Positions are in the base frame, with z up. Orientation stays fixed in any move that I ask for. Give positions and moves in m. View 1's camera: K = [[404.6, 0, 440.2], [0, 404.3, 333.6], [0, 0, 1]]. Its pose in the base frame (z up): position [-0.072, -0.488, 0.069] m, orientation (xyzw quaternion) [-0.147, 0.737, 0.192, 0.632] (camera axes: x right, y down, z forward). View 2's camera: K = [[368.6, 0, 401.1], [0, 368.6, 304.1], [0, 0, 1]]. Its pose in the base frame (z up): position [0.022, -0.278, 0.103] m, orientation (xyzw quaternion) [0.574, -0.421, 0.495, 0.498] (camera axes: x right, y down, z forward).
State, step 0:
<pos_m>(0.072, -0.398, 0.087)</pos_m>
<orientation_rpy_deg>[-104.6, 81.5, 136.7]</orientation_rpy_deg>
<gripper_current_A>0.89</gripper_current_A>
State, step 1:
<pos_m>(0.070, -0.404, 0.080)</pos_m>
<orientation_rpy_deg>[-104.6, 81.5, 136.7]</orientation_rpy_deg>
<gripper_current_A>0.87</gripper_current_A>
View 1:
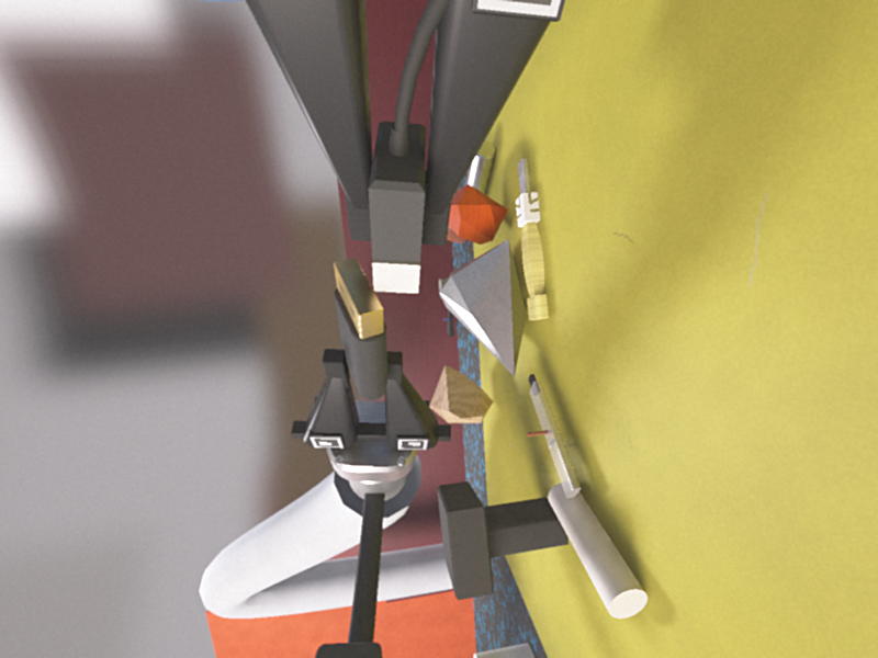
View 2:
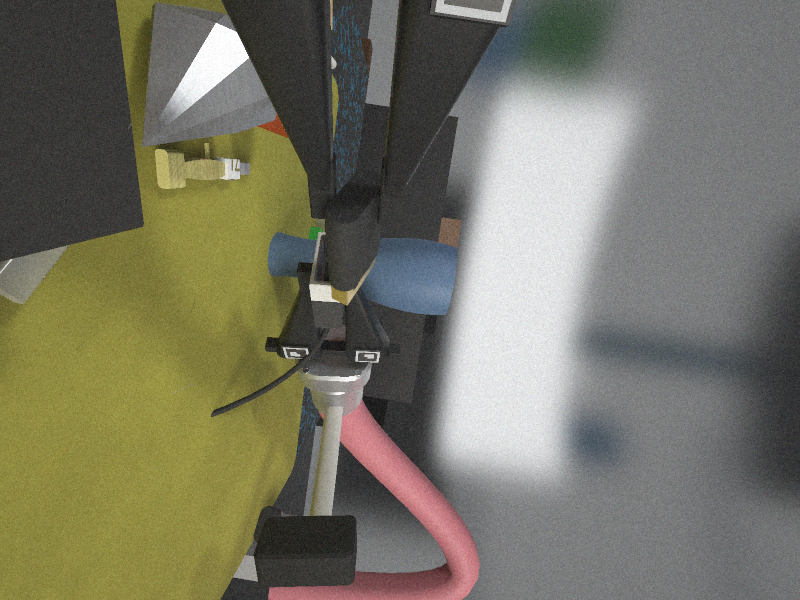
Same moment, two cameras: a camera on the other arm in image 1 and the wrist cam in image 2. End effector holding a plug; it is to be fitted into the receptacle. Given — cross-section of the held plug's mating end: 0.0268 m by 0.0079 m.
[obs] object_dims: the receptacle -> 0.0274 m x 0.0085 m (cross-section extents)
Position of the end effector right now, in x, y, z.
(0.070, -0.404, 0.080)
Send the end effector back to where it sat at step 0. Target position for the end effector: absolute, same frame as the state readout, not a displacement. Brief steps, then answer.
Now at (0.070, -0.404, 0.080)
Move by (0.002, 0.006, 0.007)
x: 0.070 + 0.002 = 0.072
y: -0.404 + 0.006 = -0.398
z: 0.080 + 0.007 = 0.087
Answer: (0.072, -0.398, 0.087)
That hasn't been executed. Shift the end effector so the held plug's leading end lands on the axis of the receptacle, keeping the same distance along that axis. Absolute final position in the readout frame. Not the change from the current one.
(0.080, -0.408, 0.066)
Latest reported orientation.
[-104.6, 81.5, 136.7]
